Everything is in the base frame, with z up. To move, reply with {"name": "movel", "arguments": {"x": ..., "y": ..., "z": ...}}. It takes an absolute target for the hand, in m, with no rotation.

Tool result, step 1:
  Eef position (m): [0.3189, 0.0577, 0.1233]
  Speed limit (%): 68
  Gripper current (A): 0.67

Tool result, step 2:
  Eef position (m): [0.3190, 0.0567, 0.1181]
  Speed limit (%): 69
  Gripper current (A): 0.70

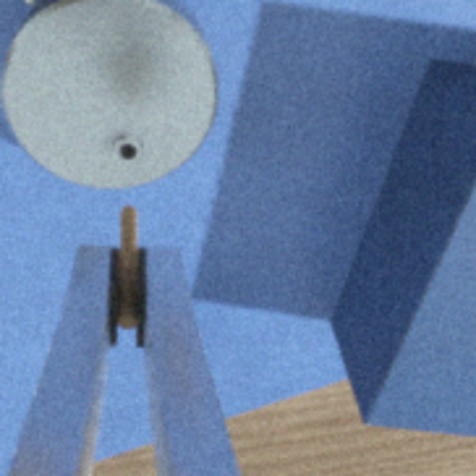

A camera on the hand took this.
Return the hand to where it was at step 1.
{"name": "movel", "arguments": {"x": 0.3189, "y": 0.0577, "z": 0.1233}}
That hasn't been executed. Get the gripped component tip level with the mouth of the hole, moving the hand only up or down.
{"name": "movel", "arguments": {"x": 0.3190, "y": 0.0567, "z": 0.0859}}
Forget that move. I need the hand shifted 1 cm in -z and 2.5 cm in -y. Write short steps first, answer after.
Now at [0.3190, 0.0567, 0.1181]
Move by [0.0000, -0.0250, -0.0100]
x: 0.3190 + 0.0000 = 0.3190
y: 0.0567 - 0.0250 = 0.0317
z: 0.1181 - 0.0100 = 0.1081
So: {"name": "movel", "arguments": {"x": 0.3190, "y": 0.0317, "z": 0.1081}}
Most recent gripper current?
0.70 A
